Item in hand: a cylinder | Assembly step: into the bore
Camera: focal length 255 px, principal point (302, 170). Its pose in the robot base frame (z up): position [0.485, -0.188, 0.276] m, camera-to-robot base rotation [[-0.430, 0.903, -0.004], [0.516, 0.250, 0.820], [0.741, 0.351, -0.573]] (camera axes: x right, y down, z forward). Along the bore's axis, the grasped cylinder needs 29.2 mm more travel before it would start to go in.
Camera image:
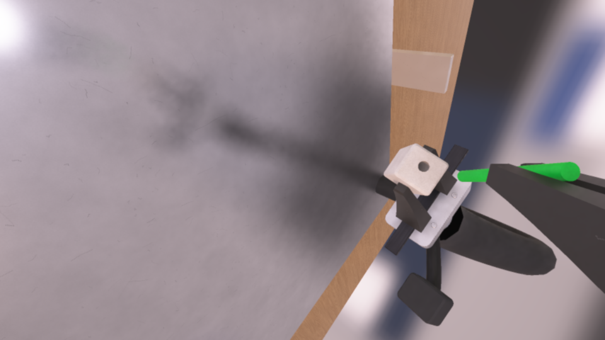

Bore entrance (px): (423, 166)
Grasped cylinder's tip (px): (462, 176)
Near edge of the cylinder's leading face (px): (457, 176)
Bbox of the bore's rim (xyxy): [418, 161, 429, 172]
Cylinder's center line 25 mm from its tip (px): (498, 174)
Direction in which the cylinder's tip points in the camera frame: [0.03, 0.05, 1.00]
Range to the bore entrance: 17.8 cm
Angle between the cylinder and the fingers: 24°
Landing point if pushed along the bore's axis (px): (437, 176)
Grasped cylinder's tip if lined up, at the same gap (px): (446, 163)
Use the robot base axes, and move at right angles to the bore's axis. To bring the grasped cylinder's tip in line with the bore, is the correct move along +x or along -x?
-x
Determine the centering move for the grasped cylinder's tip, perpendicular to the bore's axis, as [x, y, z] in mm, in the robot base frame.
[-2.6, -5.1, -8.6]
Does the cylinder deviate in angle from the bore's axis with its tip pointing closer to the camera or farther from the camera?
Closer
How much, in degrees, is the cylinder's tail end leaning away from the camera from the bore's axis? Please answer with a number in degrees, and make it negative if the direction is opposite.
2
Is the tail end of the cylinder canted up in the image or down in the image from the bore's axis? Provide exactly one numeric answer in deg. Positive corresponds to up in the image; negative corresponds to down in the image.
1
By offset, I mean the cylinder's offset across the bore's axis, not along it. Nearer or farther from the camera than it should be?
farther
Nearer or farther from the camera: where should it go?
nearer
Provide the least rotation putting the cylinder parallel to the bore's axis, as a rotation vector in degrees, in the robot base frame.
[2, 1, 1]
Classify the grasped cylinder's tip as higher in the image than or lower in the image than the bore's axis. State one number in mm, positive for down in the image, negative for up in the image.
7.2
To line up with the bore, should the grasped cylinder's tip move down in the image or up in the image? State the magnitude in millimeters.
7.2 mm up
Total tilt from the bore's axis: 2°
